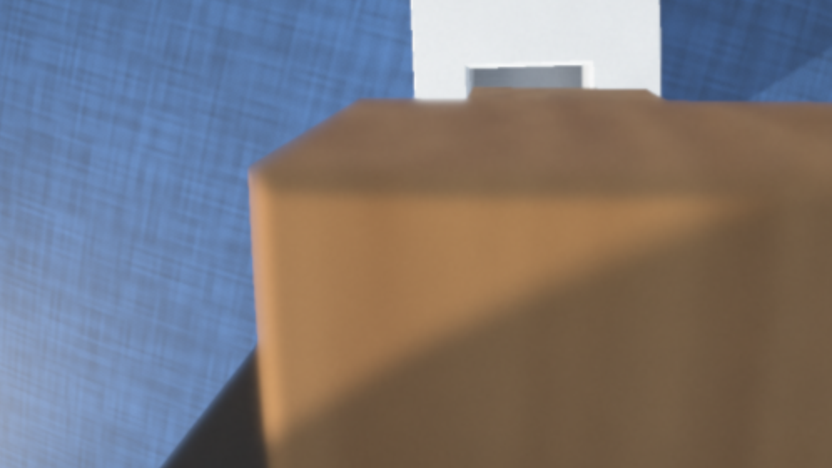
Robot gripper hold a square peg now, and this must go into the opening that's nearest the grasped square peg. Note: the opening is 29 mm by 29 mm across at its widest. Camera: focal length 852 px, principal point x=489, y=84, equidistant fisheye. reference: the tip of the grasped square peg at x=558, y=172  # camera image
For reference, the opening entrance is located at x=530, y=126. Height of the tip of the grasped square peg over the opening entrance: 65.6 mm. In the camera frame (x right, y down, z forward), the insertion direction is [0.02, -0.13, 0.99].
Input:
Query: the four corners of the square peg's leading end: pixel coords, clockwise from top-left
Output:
x=480, y=93, x=638, y=95, x=632, y=247, x=479, y=247
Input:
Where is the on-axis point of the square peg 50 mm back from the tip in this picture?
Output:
x=582, y=260
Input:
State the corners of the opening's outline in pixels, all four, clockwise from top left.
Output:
x=469, y=68, x=589, y=64, x=591, y=182, x=473, y=185
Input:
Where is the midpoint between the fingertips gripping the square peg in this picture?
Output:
x=602, y=315
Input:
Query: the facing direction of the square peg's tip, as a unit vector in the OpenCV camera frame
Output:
[0.03, -0.09, 1.00]
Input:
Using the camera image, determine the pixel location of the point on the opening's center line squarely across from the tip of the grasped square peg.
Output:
x=542, y=194
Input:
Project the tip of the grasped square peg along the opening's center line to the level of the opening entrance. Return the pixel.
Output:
x=541, y=110
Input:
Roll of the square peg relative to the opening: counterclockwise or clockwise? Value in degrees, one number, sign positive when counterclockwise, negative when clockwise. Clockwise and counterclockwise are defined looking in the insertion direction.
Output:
-2
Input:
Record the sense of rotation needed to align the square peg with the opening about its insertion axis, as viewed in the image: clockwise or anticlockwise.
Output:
anticlockwise
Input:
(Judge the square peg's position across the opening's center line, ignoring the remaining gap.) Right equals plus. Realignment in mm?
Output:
-3 mm
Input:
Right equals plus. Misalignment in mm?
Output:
3 mm
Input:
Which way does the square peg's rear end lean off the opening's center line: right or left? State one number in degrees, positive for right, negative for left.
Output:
0
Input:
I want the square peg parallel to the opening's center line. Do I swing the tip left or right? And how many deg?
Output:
0°
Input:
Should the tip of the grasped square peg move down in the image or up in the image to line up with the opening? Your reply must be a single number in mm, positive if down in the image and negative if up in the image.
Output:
4
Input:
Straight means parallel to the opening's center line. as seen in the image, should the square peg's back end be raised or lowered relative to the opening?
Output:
it should be lowered.
